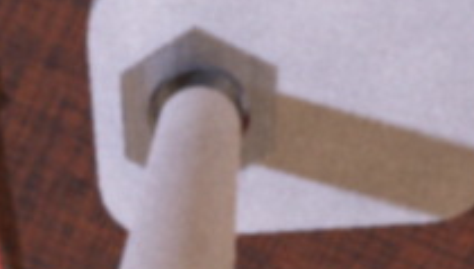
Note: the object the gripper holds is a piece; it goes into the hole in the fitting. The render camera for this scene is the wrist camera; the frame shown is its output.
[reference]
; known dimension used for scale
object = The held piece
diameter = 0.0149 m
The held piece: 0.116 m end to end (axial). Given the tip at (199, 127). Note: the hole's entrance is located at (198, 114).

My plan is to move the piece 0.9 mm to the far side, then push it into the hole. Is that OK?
Not yet. Tilt the piece's tail end 5° right and 3° to the far side, pivoting on its tip. Then make that move, and slide it straight in.
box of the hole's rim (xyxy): [154, 71, 242, 155]
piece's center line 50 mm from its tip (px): (184, 225)
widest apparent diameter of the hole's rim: 88 px
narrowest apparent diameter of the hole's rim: 83 px
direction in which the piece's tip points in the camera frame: [0.07, -0.37, 0.93]
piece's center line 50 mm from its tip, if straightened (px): (217, 239)
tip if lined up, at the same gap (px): (201, 131)
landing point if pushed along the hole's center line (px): (196, 110)
